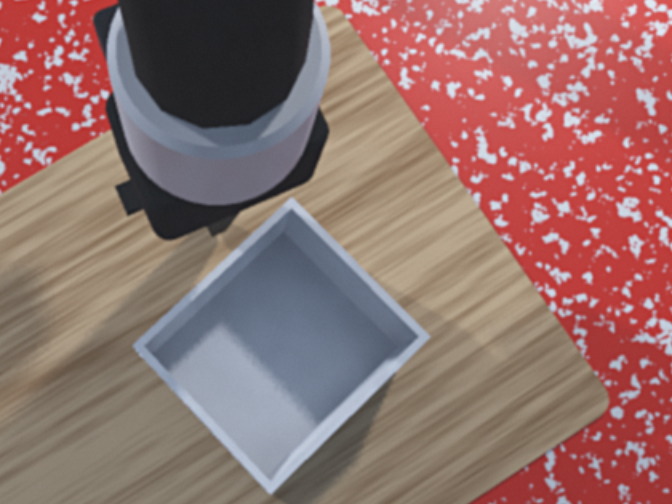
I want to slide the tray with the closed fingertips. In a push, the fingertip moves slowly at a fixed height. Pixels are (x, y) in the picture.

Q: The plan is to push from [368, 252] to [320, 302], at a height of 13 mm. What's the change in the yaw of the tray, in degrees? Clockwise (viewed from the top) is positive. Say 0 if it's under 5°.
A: 0
